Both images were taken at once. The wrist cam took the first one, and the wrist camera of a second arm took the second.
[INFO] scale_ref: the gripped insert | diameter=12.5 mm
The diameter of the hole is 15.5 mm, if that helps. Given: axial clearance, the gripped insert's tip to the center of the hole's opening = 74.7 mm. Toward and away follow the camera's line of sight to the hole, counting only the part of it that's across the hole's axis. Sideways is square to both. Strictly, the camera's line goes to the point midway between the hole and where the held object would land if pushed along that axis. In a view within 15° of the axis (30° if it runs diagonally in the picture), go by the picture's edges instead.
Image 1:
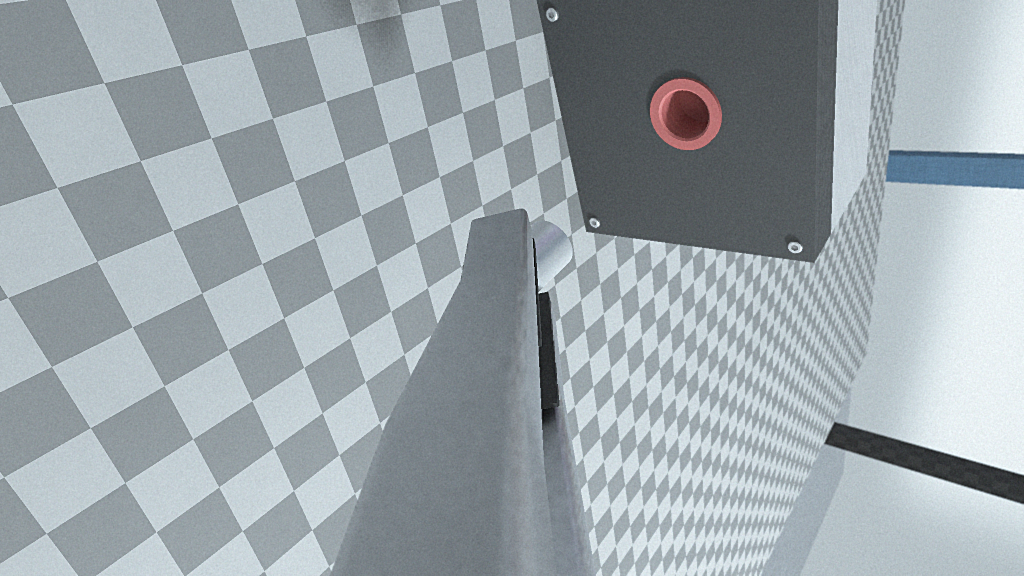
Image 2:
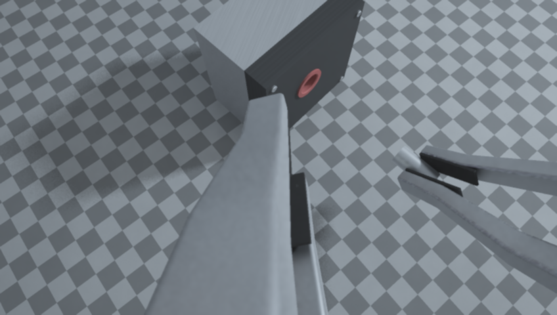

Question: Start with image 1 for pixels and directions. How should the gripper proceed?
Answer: It's lined up and straight, so guide it straight in.
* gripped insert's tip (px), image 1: (550,243)
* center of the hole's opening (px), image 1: (683,115)
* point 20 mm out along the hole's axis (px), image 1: (653,143)
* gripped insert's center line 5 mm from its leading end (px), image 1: (538,254)
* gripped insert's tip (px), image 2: (398,153)
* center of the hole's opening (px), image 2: (309,84)
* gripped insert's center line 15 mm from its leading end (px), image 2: (417,168)
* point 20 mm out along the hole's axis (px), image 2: (331,101)
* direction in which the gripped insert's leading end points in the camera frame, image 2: [-0.72, -0.65, 0.26]
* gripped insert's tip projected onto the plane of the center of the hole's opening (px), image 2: (310,82)
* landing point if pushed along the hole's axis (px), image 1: (686,117)
